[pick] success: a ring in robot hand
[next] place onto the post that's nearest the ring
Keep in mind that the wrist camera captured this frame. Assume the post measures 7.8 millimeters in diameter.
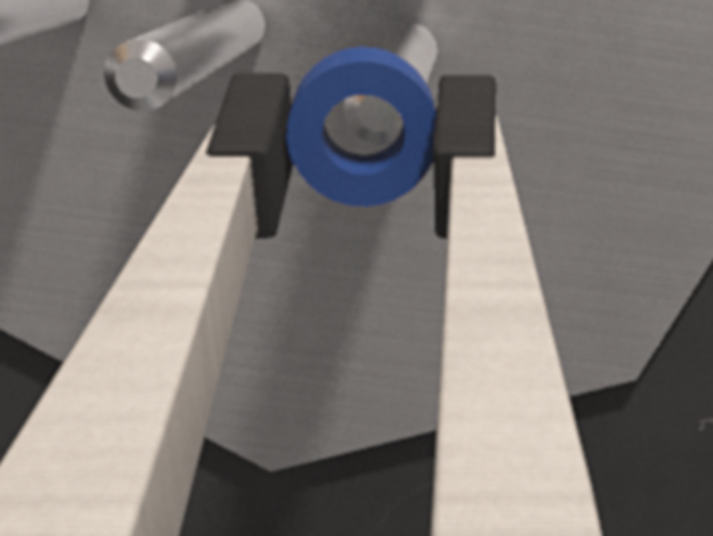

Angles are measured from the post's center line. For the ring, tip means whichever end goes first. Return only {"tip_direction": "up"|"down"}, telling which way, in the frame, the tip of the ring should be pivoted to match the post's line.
{"tip_direction": "down"}
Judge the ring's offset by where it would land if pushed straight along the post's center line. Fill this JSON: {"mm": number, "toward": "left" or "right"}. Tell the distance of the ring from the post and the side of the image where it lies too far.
{"mm": 1, "toward": "left"}
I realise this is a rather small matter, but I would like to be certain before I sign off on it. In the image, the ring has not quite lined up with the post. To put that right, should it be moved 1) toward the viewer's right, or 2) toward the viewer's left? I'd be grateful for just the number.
1
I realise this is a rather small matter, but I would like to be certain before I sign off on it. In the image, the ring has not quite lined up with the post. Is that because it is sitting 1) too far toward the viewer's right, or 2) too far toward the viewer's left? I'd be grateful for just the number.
2
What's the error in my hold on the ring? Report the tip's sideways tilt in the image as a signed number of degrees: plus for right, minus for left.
-5°
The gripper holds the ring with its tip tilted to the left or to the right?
The tip is tilted to the left.
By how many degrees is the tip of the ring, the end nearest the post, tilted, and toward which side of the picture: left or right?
5° to the left
